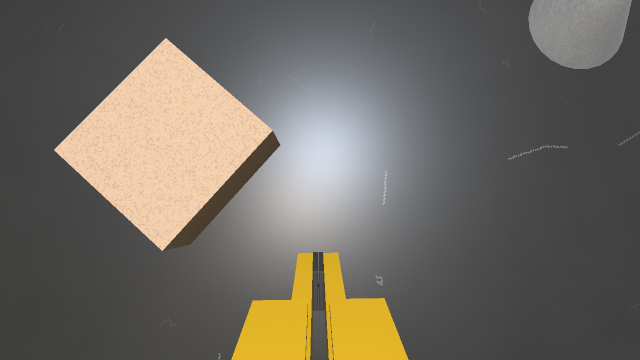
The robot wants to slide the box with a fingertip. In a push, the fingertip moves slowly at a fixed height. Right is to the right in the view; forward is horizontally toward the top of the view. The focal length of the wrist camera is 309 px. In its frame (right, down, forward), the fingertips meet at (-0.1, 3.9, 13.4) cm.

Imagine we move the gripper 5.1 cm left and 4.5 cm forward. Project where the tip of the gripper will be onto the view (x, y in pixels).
(205, 165)

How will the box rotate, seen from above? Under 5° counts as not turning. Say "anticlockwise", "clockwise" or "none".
none

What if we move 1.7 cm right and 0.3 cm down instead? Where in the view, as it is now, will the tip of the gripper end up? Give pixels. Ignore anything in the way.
(356, 267)
